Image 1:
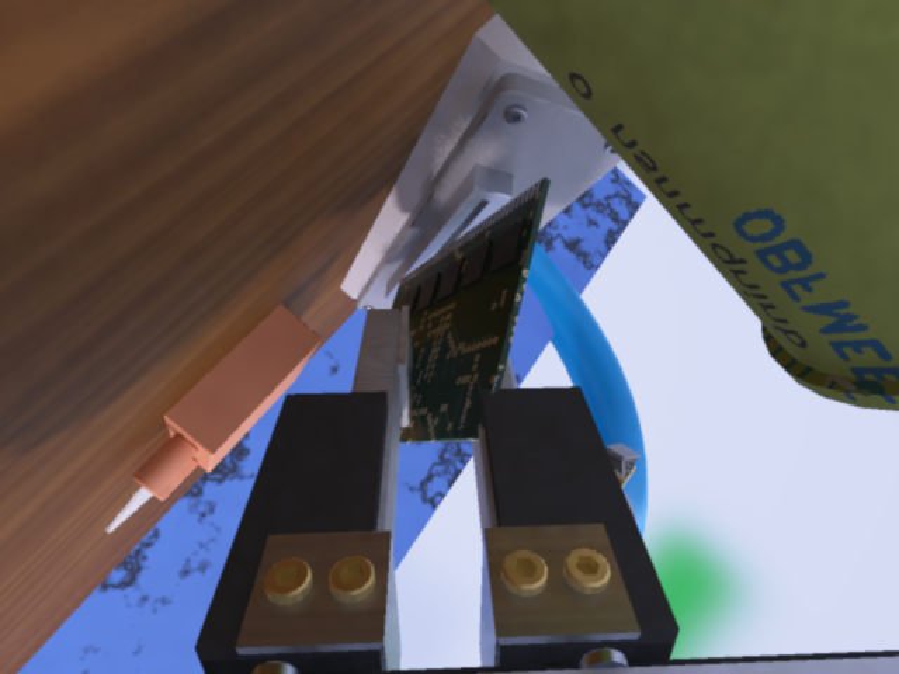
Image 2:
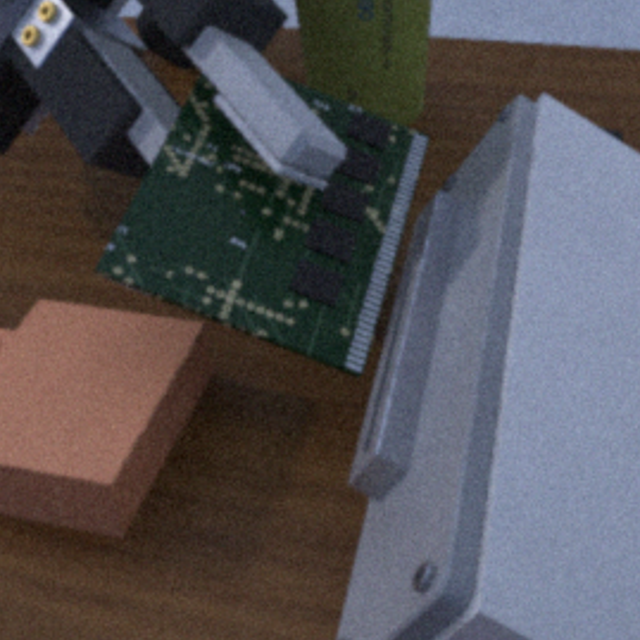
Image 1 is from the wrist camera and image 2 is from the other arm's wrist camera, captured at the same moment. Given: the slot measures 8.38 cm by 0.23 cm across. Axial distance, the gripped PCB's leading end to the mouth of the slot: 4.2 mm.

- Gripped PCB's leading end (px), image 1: (459, 240)
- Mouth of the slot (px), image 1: (434, 259)
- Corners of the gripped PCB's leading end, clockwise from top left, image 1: (402, 277), (540, 179), (545, 183), (406, 279)
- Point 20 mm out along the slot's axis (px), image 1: (429, 316)
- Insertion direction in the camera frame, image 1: [0.08, -0.96, 0.28]
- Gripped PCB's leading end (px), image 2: (398, 245)
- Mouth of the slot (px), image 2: (399, 317)
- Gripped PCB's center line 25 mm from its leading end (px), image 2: (299, 205)
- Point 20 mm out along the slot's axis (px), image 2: (320, 271)
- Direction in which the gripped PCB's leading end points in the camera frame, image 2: [0.93, 0.37, 0.04]
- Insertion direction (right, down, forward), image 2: [0.85, 0.51, 0.15]
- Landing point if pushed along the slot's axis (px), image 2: (413, 254)
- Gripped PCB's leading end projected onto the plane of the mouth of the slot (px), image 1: (460, 227)

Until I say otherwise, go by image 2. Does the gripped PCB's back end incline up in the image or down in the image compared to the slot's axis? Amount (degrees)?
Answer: 9° down

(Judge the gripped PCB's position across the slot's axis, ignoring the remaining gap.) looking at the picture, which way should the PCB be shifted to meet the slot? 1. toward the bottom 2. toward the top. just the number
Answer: 1

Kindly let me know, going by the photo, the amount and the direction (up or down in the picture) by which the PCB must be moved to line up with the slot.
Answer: Down, 13.9 mm

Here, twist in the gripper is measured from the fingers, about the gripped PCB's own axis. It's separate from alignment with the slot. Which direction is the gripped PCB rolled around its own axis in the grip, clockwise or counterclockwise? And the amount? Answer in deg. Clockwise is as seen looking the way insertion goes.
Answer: 27° clockwise

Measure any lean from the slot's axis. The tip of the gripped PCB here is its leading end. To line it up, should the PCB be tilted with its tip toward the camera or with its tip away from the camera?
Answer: Tilt it 6° with its tip away from the camera.

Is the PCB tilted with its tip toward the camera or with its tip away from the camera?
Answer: It's tilted 6° with its tip toward the camera.

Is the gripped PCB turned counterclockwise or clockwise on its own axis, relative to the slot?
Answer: Clockwise

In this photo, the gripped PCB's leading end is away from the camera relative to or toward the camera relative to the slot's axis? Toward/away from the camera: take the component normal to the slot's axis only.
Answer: Away

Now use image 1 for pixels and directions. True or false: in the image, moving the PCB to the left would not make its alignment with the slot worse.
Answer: True

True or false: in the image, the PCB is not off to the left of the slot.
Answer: True
